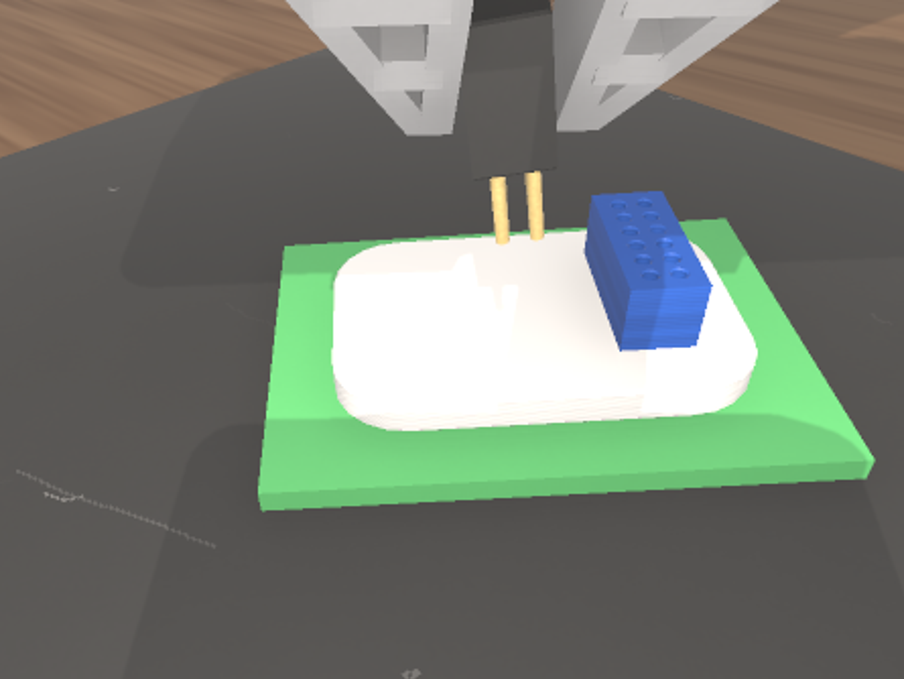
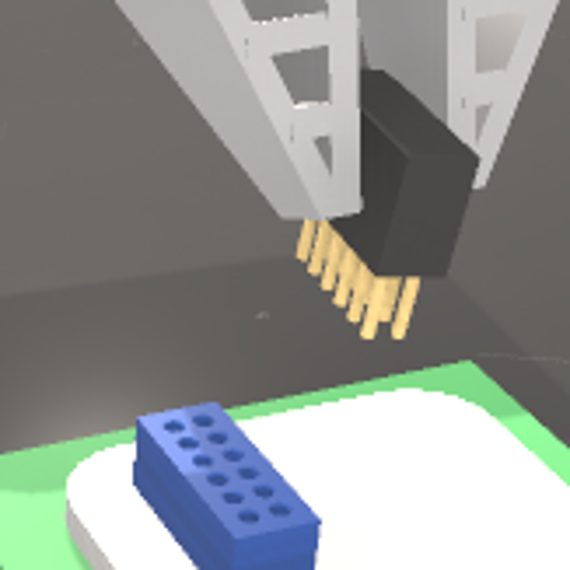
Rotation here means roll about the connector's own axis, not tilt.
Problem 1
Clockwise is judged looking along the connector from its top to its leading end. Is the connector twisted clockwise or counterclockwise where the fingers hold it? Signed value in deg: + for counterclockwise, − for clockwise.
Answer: -6
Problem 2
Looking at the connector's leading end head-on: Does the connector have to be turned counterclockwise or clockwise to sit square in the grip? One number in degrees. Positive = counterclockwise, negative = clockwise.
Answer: -6
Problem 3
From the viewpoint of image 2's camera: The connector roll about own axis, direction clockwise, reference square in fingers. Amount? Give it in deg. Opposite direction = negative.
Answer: 6
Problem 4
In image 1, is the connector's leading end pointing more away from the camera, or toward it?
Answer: Away
